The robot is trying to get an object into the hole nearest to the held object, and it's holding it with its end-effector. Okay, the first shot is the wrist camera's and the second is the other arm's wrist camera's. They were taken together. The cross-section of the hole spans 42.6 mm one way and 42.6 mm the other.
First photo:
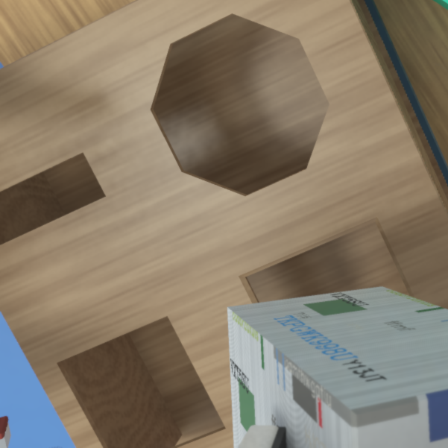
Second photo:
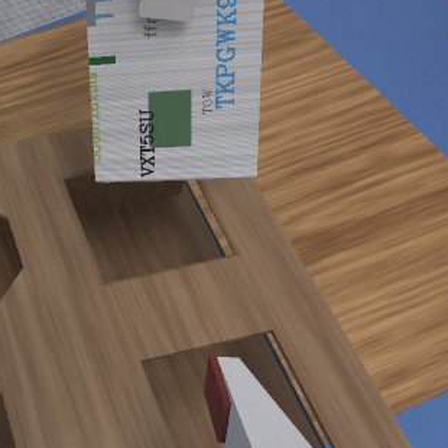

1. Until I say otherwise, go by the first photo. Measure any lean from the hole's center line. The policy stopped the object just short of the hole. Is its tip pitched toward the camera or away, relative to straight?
Its tip is pitched away from the camera.
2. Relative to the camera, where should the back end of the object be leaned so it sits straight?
Away from the camera
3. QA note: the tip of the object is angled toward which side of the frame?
Left
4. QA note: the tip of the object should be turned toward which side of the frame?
Right
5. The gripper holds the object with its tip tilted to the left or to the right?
The tip is tilted to the left.
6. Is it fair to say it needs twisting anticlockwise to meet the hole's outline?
Yes
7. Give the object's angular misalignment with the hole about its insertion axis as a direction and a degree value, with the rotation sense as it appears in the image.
clockwise 24 deg
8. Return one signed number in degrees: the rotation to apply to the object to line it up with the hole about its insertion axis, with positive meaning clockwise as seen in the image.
-24
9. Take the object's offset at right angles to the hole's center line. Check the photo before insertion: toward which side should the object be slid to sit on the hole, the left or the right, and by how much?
The right, 1 mm
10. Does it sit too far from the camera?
Yes.
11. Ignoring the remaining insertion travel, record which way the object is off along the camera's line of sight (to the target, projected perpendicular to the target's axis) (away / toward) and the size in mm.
Away, 4 mm
